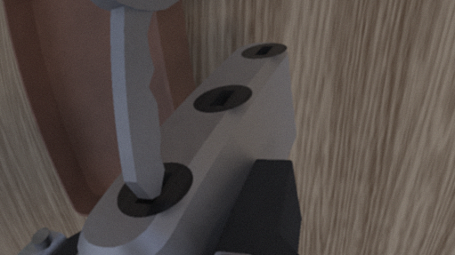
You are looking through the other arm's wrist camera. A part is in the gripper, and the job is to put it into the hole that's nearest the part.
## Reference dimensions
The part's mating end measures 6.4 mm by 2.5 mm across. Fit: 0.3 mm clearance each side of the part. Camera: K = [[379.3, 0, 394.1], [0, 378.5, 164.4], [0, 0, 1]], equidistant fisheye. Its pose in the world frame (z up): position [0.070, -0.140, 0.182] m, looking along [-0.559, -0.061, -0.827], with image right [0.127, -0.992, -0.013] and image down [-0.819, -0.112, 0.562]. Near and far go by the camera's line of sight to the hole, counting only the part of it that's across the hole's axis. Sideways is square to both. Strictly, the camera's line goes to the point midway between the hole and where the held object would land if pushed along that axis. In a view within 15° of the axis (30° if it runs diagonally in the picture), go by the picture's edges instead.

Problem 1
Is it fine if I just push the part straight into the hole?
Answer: Not yet. Tilt the part's rear end 13° to the left and 17° nearer to the camera, pivoting on its leading end. Turn it 5° anticlockwise, as seen from its rear end. Move the part 1.1 mm to the right and 3.2 mm further from the camera. Then push it straight in.
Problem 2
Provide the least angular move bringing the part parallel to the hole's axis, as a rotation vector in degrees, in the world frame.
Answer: [2, -21, -2]
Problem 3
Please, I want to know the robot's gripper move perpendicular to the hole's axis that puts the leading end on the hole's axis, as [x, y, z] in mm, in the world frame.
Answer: [0.0, 1.5, -3.1]
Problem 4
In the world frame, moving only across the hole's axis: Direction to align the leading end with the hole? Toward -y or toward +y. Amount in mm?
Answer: 1.5 mm +y
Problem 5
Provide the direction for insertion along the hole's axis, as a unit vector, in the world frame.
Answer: [-0.99, -0.10, -0.03]
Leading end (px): (149, 196)
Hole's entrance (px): (154, 187)
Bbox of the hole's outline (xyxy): [134, 172, 173, 205]
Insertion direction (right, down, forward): [-0.03, 0.81, 0.59]
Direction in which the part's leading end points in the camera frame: [-0.01, 0.97, 0.26]
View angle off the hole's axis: 58°
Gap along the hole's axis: 1.2 mm
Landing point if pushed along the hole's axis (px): (152, 203)
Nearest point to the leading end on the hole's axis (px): (151, 181)
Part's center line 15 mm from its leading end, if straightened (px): (111, 95)
